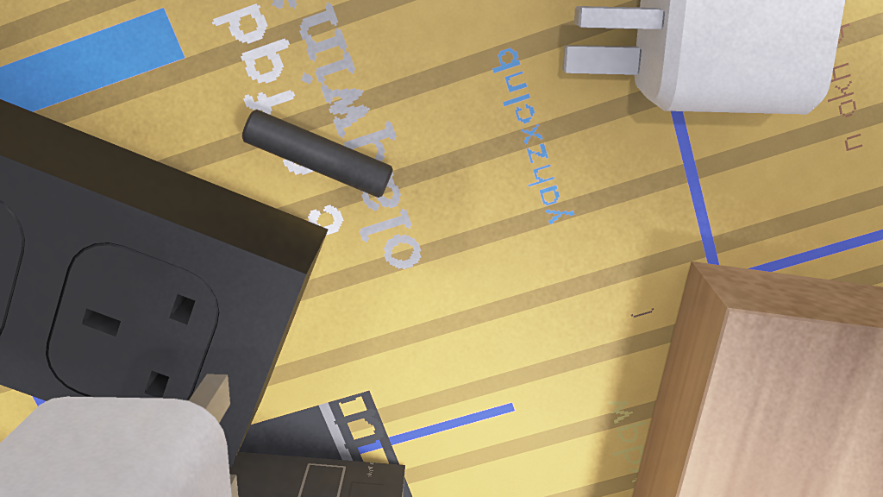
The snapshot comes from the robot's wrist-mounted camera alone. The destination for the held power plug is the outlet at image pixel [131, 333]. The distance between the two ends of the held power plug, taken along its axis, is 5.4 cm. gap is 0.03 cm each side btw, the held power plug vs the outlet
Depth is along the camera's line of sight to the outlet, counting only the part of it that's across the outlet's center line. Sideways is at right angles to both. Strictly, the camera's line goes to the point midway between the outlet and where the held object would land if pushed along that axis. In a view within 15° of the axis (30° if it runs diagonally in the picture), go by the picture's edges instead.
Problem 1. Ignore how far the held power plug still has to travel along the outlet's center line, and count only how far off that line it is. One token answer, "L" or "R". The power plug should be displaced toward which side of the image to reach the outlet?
L

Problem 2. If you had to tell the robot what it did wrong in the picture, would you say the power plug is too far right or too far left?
I'd say it's too far right.

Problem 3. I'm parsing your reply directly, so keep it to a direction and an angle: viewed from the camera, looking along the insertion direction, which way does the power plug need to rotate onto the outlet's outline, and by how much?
clockwise 23°

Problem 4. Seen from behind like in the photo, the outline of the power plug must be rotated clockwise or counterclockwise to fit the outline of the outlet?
clockwise

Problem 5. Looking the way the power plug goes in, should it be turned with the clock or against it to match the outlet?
With it

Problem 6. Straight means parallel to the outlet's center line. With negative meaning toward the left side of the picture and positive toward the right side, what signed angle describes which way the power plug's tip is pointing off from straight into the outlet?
+2°

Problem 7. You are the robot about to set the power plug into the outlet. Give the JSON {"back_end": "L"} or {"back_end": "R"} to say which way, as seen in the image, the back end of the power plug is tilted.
{"back_end": "L"}

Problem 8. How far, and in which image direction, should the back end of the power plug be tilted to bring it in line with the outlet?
2° to the right
